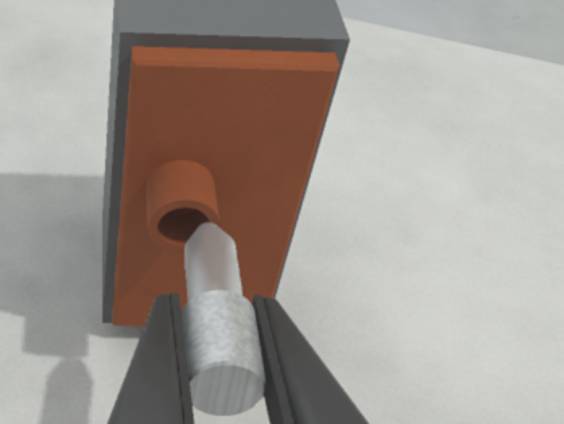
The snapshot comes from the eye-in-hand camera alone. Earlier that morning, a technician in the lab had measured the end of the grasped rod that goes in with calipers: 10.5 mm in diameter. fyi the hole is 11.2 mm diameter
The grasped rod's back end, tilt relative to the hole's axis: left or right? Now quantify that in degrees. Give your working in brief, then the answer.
Tip at (207, 231)
30 mm back along its center line: (218, 330)
If it were straight, that would be at (221, 342)
The difference has a component of 1.6 px left
At about 5.45 px/mm, that's 1.6 / 5.45 = 0.3 mm
Its back end leans asin(0.3 / 30) = 1° that way, so its tip points right
Answer: Left, 1°
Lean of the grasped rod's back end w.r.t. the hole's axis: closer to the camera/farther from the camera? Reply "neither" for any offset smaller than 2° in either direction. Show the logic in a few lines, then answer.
Tip at (207, 231)
30 mm back along its center line: (218, 330)
If it were straight, that would be at (221, 342)
The difference has a component of 11.4 px closer to the camera
At about 3.41 px/mm, that's 11.4 / 3.41 = 3.3 mm
Its back end leans asin(3.3 / 30) = 6° that way, so its tip points farther from the camera
Answer: Closer
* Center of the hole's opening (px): (183, 227)
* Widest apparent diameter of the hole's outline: 53 px
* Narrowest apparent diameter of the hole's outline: 38 px
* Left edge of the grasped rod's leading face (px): (196, 233)
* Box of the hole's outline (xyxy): [157, 207, 209, 245]
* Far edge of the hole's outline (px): (185, 245)
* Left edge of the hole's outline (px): (157, 230)
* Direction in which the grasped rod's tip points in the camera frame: [0.04, -0.67, 0.74]
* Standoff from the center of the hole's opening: 1.8 mm
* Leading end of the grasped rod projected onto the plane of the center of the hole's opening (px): (207, 226)
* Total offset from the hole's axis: 5.0 mm
